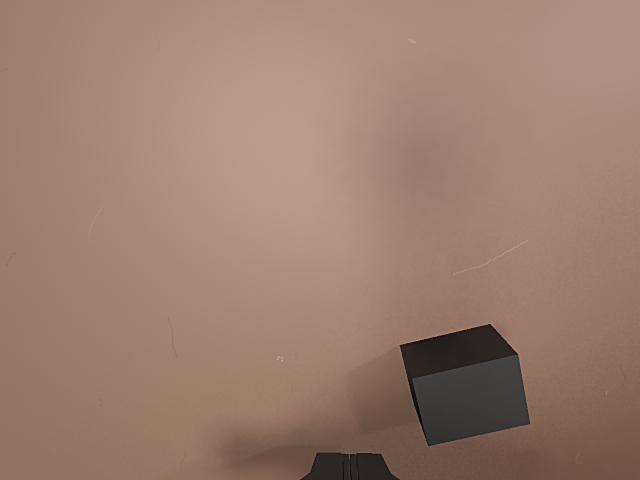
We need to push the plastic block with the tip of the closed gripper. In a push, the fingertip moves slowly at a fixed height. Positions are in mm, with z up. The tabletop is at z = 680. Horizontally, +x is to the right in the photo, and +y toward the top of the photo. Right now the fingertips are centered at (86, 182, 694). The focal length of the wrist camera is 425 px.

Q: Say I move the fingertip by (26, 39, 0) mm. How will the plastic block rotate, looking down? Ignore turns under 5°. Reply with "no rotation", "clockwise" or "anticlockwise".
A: clockwise
